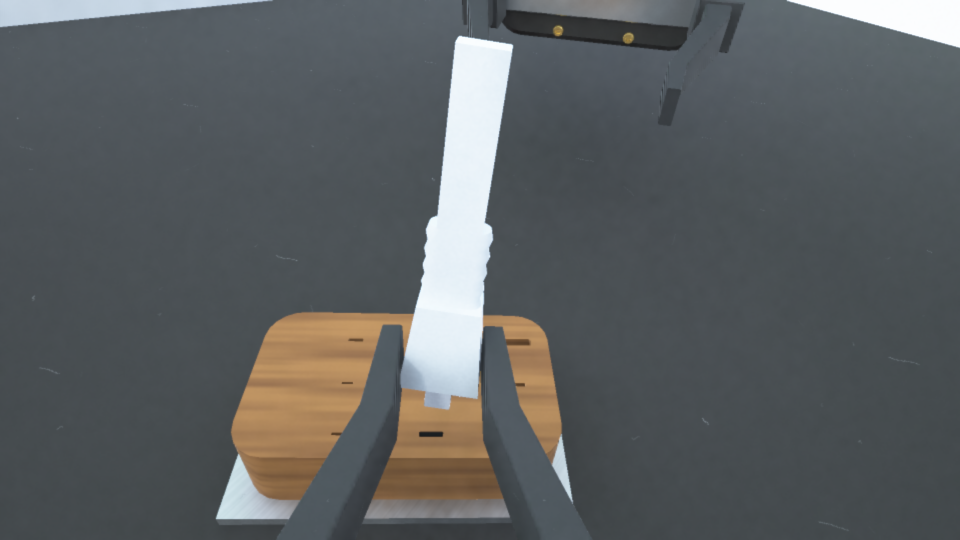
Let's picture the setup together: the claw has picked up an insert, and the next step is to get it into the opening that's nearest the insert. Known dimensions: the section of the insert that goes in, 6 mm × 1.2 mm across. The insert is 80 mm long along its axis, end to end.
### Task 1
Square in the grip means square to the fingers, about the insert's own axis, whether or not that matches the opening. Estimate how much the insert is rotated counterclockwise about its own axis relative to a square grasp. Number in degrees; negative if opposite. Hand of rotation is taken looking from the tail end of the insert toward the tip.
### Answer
-6
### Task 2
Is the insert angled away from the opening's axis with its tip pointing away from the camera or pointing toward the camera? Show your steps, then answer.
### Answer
If it were straight, the insert would be seen about 34° from end-on
It's seen about 41° from end-on
Its tail end leans 41 - 34 = 7° away from the camera, so its tip points toward the camera
=> Toward
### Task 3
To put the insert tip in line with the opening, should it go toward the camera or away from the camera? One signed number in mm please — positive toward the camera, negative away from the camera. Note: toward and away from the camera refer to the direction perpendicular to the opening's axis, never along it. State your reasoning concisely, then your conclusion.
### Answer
Tip at x=436, y=406, opening at x=431, y=434
Gap along the axis ≈ 19.2 mm
Pushed straight in, it lands at x=436, y=449
Its miss has a component of 15.3 px toward the camera
Scale that way ≈ 3.44 px/mm
Offset = 15.3 / 3.44 = 4.4 mm
=> -4.4
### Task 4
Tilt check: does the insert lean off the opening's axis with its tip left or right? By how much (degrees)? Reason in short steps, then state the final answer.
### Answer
Tip at x=436, y=406
50 mm back along its center line: x=461, y=219
If it were straight, that would be at x=437, y=236
The difference has a component of 24.9 px right
At about 5.64 px/mm, that's 24.9 / 5.64 = 4.4 mm
Its tail end leans asin(4.4 / 50) = 5° that way, so its tip points left
=> 5° left
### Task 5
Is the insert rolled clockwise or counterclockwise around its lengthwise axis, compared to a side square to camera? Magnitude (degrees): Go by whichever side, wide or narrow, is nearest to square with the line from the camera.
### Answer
2° clockwise
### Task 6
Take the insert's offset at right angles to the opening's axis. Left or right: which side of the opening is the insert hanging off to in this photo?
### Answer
right
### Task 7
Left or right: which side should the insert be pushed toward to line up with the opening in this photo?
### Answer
left
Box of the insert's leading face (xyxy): [423, 402, 449, 409]
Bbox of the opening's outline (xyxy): [418, 431, 443, 437]
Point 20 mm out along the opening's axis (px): x=430, y=388
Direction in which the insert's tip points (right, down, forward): [-0.14, 0.82, 0.55]
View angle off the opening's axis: 32°
